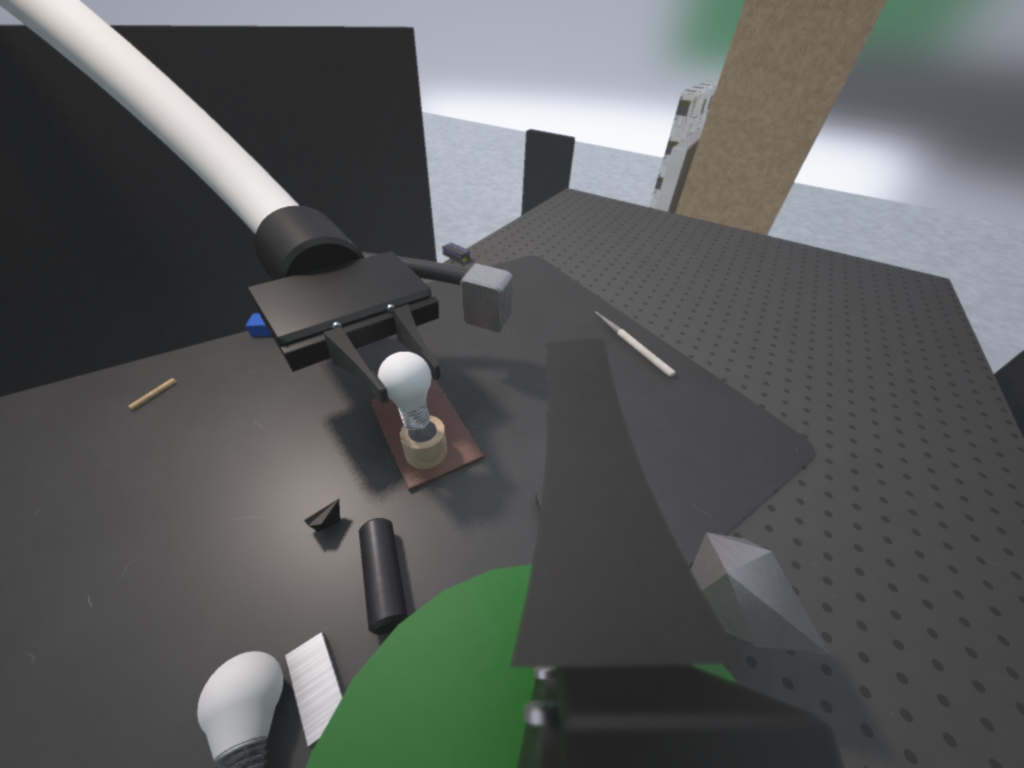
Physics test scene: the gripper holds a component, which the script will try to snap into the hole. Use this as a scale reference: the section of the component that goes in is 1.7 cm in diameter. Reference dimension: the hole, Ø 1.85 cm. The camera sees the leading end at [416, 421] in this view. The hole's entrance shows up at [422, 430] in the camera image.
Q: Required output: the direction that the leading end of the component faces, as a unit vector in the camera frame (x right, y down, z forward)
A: [0.03, 0.76, 0.65]

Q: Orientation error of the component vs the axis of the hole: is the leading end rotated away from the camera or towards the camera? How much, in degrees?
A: Towards, 5 deg

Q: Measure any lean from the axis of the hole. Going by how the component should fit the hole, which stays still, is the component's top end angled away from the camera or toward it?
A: The top end is angled 5 degrees away from the camera.

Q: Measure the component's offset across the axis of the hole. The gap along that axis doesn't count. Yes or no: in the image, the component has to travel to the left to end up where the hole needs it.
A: No

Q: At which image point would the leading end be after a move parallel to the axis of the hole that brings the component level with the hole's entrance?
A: [418, 431]

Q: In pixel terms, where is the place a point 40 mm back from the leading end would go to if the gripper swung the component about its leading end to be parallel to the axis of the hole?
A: [407, 374]

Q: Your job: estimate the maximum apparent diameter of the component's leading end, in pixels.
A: 25 px

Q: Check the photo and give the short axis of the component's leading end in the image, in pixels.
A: 17 px

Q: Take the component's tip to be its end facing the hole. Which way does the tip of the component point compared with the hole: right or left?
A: Right

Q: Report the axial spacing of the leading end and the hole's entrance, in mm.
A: 10 mm

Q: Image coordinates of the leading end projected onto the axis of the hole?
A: [420, 420]

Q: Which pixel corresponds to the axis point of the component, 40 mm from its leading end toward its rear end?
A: [403, 371]

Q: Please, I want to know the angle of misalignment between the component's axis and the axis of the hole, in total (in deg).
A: 5 deg
